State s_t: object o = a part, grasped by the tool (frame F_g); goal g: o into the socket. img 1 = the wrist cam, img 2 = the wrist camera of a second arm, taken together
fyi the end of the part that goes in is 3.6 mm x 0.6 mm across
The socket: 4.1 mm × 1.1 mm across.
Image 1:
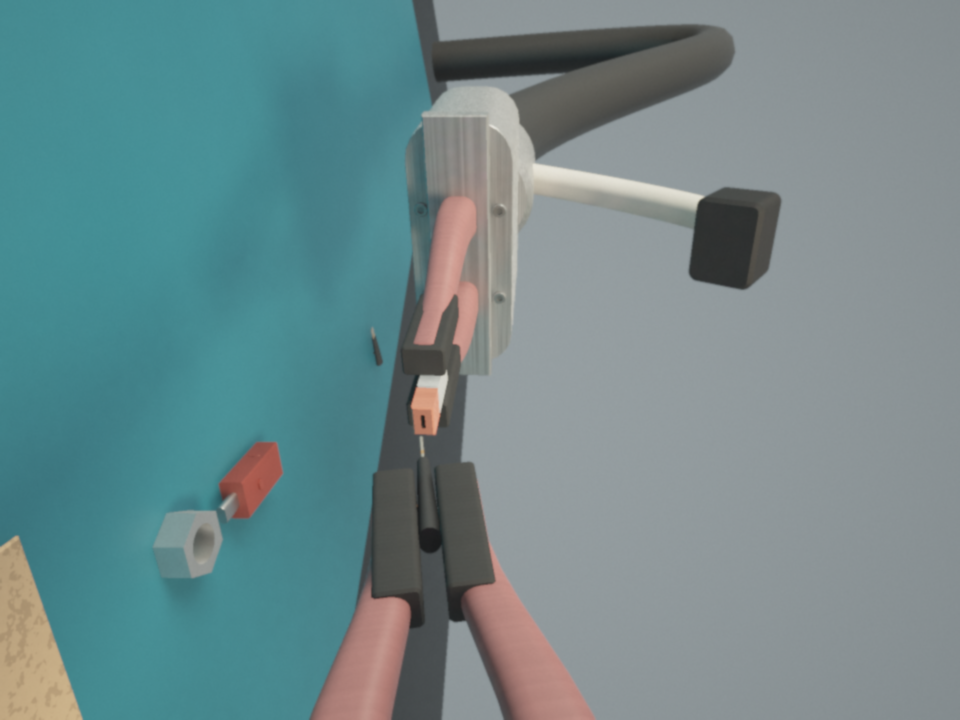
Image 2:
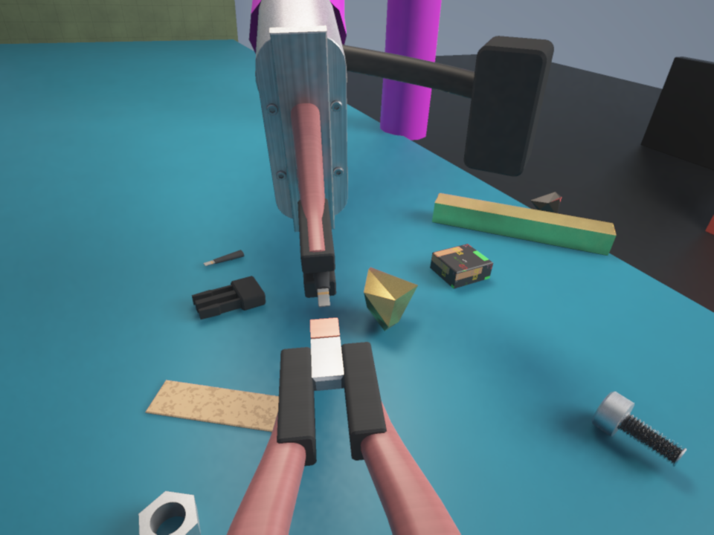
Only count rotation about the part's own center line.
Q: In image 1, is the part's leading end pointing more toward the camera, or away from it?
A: away
